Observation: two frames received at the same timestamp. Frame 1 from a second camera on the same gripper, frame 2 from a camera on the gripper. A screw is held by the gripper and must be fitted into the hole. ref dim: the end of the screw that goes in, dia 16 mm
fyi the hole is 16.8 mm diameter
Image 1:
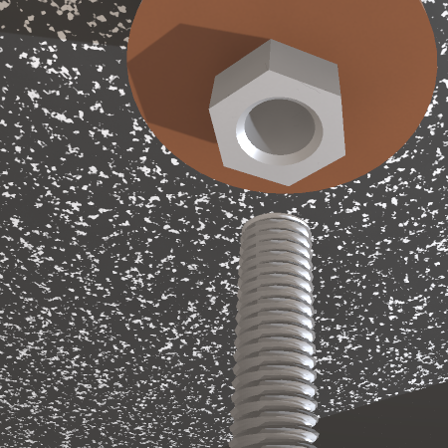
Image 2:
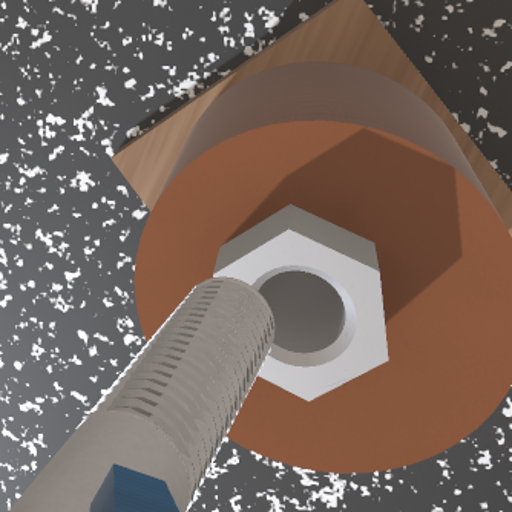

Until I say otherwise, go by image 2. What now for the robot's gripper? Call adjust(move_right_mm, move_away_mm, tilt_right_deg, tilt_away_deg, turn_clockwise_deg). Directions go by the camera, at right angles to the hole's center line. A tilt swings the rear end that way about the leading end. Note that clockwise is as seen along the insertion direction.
adjust(11.8, 6.3, 9, 4, 0)
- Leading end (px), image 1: x=276, y=230
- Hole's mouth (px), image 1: x=279, y=132
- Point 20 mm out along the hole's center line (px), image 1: x=277, y=192
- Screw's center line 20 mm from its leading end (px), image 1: x=275, y=315
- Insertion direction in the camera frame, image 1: [-0.02, -0.64, 0.77]
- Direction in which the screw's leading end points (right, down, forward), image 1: [-0.03, -0.76, 0.65]
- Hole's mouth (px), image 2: x=298, y=316
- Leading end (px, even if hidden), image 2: x=229, y=319
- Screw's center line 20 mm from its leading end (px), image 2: x=197, y=368
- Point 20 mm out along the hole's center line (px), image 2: x=297, y=371
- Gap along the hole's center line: 18.6 mm
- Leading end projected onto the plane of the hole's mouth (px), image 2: x=238, y=274
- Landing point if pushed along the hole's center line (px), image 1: x=277, y=175
